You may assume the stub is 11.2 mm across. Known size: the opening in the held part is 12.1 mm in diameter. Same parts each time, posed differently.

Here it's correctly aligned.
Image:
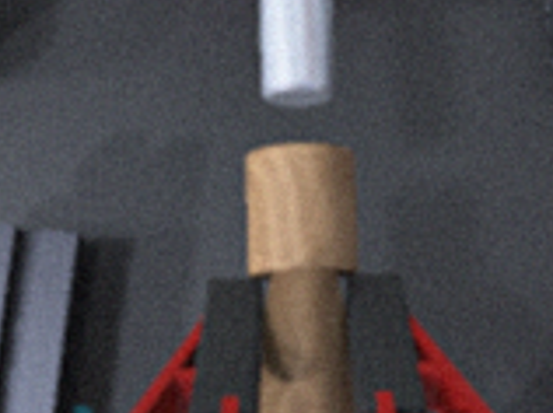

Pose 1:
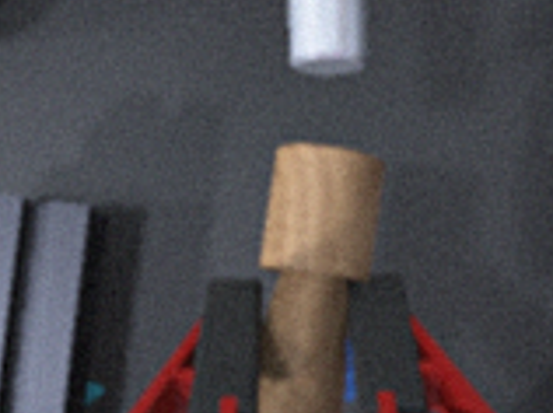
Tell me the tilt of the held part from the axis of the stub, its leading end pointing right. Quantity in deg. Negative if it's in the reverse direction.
10

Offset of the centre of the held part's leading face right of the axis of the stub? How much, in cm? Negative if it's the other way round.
0.0

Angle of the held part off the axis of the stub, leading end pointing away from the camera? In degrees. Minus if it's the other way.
1
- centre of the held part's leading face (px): (331, 156)

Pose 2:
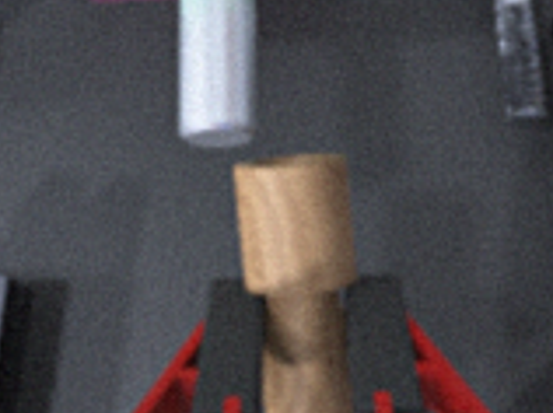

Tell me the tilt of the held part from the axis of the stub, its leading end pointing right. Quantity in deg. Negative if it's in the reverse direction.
-5

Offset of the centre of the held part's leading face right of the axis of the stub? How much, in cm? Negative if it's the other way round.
1.0

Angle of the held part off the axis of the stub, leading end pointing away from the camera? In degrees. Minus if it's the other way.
-20
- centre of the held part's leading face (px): (290, 160)
